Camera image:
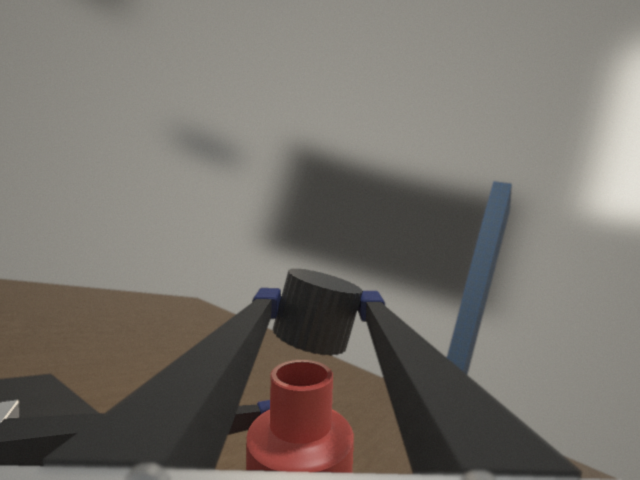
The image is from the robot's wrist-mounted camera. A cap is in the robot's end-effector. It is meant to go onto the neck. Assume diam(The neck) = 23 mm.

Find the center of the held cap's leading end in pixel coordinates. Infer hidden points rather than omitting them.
(309, 337)
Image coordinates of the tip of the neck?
(302, 373)
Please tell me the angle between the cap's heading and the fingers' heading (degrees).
92
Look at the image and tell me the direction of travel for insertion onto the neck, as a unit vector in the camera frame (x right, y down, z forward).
[-0.03, 0.99, 0.10]
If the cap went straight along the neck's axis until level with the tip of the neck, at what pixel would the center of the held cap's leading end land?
(309, 361)
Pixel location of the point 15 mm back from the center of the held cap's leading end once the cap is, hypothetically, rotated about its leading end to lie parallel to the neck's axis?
(310, 300)
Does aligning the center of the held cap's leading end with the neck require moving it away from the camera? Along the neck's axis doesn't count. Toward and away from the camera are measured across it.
No
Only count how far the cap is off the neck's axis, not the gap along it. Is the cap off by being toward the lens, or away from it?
Away from the lens, 10 mm.
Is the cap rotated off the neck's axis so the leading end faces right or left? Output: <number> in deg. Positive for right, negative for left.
-14
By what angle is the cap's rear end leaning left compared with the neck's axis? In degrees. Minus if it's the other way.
-14
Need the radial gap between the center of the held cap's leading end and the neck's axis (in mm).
10
